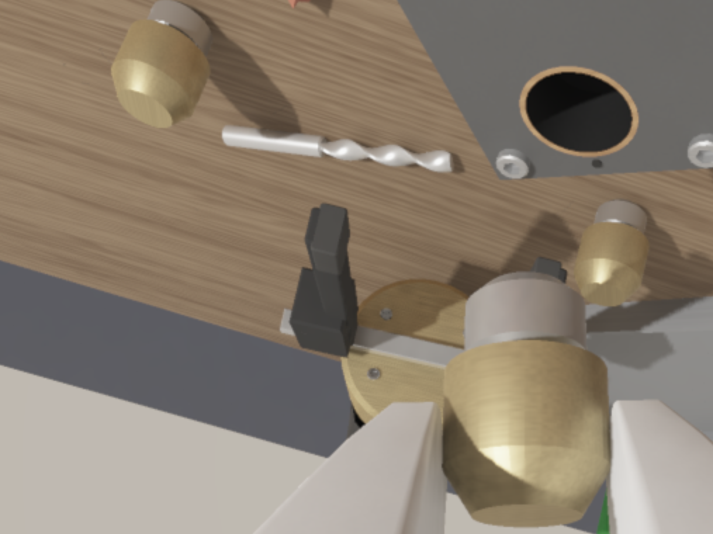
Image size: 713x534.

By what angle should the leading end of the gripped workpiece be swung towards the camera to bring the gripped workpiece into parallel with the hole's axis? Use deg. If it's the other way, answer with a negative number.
+1.8

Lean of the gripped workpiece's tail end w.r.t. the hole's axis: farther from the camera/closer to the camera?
Closer

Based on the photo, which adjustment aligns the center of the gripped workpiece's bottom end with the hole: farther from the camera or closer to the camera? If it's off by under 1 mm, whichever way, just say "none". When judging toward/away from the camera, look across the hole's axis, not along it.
Farther

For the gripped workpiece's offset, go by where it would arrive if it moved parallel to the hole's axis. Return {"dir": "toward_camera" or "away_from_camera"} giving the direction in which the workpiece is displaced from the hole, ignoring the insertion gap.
{"dir": "toward_camera"}

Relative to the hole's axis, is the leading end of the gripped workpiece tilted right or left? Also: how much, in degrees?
13.9° left
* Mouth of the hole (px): (578, 114)
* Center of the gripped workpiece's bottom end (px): (525, 293)
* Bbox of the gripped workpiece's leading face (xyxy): [483, 271, 566, 312]
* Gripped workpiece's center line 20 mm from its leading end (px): (525, 412)
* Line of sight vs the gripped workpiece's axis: 61.3°
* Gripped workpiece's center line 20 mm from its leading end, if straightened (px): (493, 408)
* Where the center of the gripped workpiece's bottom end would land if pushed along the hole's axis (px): (578, 96)
